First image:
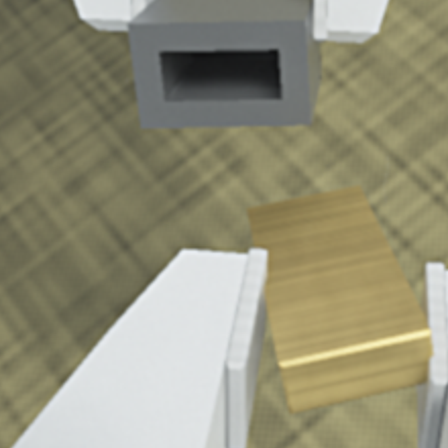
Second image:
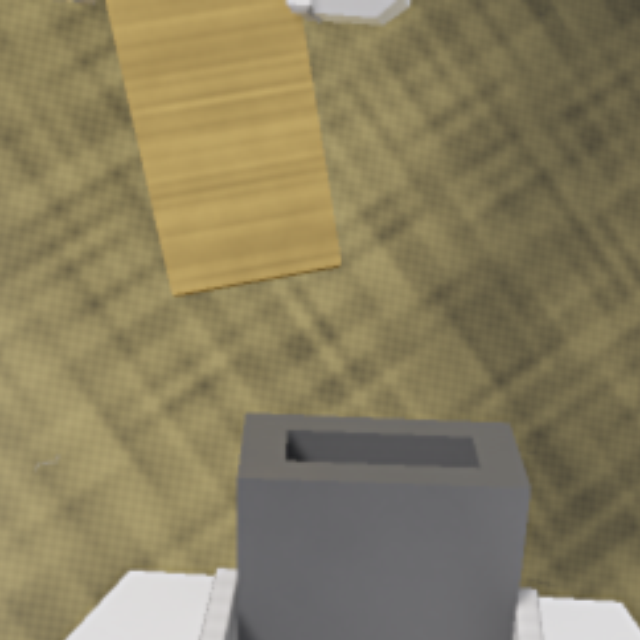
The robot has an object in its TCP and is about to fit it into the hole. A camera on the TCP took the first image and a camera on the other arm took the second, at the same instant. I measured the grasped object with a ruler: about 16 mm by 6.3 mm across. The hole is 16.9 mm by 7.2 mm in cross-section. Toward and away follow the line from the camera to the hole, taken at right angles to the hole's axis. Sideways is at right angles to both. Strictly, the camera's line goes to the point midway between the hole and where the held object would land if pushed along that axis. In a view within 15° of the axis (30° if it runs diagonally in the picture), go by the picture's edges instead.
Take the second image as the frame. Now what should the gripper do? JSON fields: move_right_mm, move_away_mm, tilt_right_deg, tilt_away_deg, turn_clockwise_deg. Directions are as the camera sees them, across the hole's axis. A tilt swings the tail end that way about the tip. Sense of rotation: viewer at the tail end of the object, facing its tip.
{"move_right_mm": 12.0, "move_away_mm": -17.5, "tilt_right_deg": 11, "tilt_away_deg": 0, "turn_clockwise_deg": 7}

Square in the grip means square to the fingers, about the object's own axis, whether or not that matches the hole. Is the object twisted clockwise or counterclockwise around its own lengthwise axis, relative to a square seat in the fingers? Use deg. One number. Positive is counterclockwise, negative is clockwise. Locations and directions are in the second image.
13
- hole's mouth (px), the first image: (221, 75)
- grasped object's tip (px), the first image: (306, 216)
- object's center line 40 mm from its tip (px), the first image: (354, 355)
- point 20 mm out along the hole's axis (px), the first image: (198, 116)
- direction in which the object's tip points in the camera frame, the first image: [-0.19, -0.45, 0.87]
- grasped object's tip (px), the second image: (255, 274)
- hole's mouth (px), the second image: (381, 448)
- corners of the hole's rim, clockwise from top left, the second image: (287, 429), (472, 437), (480, 468), (285, 461)
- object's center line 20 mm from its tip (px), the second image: (212, 48)
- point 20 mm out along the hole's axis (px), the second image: (394, 217)
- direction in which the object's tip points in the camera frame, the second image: [0.13, 0.86, 0.50]
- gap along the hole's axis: 10.0 mm
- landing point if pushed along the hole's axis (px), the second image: (255, 376)
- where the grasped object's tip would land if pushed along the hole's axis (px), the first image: (311, 190)

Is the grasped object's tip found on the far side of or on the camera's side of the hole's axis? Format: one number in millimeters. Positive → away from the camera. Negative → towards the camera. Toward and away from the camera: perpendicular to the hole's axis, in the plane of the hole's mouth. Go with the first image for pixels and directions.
11.8

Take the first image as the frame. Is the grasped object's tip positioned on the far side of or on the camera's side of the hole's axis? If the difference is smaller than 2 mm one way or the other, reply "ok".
far side
